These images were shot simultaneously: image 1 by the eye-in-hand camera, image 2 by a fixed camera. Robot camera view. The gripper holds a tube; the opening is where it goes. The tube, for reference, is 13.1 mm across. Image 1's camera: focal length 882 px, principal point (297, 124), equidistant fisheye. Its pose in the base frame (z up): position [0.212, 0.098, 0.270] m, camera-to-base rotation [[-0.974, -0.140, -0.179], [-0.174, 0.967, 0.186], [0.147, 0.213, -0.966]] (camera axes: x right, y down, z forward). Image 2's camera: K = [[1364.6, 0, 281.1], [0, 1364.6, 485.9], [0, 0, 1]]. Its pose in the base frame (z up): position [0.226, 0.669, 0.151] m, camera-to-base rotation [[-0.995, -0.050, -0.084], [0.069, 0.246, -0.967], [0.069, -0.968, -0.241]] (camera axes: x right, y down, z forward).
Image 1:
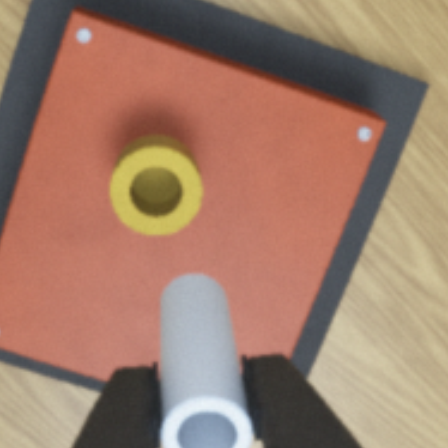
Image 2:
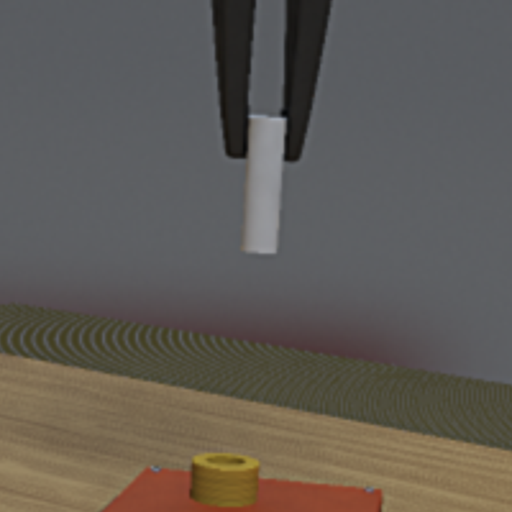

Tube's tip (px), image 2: (258, 251)
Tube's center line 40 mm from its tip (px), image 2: (266, 138)
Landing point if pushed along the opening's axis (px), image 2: (245, 460)
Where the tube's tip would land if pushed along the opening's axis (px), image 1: (183, 189)
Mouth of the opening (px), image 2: (225, 460)
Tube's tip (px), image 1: (193, 305)
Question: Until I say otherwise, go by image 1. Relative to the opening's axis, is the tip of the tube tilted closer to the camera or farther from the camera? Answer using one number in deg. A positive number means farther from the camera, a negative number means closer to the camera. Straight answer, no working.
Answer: 0.0
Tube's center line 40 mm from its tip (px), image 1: (204, 410)
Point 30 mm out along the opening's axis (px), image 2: (230, 382)
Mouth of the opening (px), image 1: (156, 192)
